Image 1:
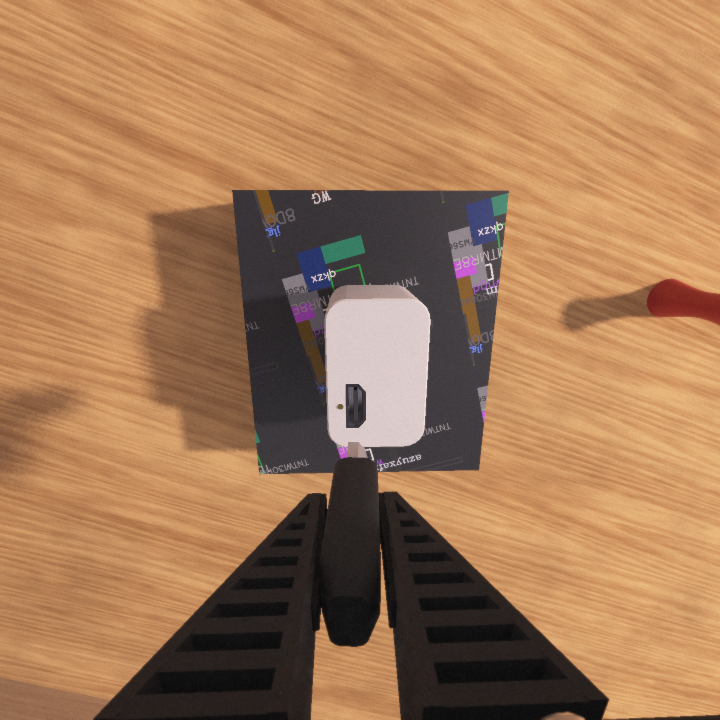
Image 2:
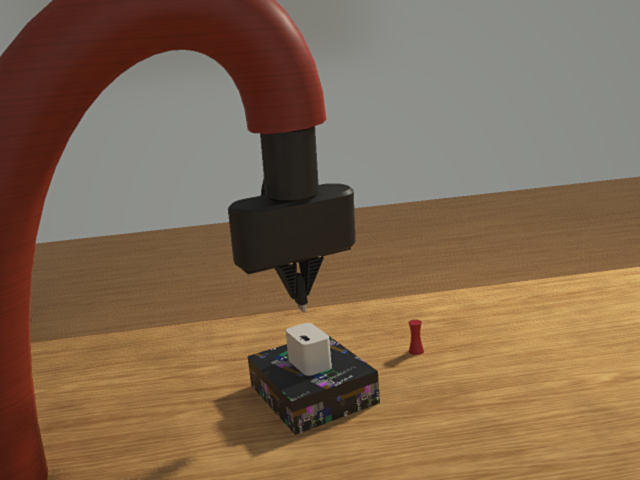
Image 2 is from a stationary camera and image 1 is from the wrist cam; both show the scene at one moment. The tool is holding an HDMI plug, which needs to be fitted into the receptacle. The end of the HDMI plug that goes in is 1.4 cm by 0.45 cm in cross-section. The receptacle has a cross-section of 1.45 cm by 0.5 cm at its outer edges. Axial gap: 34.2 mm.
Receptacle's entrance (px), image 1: (355, 406)
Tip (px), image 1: (357, 465)
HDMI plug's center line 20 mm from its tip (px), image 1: (354, 518)
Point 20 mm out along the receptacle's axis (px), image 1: (357, 434)
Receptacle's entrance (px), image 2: (305, 338)
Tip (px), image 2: (302, 310)
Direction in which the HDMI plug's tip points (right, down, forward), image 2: [0.13, 0.94, 0.30]
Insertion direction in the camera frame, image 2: [0.08, 0.96, 0.28]
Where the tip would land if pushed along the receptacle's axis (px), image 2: (305, 338)
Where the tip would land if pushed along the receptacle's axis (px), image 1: (355, 409)

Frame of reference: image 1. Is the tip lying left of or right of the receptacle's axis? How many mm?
0 mm

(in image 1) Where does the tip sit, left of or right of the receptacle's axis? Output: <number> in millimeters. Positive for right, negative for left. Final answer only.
0

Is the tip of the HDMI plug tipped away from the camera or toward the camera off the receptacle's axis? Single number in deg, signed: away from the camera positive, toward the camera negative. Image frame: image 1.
0

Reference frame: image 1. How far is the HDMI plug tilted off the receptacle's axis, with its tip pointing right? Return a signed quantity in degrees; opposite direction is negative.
3

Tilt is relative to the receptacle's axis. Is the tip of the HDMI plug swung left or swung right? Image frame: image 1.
It's swung right.

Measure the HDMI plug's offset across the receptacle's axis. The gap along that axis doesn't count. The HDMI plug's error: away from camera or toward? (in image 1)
Away from the camera.

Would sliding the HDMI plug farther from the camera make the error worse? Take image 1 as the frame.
Yes

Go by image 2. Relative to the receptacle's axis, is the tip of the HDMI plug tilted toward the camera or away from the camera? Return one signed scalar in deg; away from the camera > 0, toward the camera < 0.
1

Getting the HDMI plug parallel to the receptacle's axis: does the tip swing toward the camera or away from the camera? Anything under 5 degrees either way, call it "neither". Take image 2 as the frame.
neither
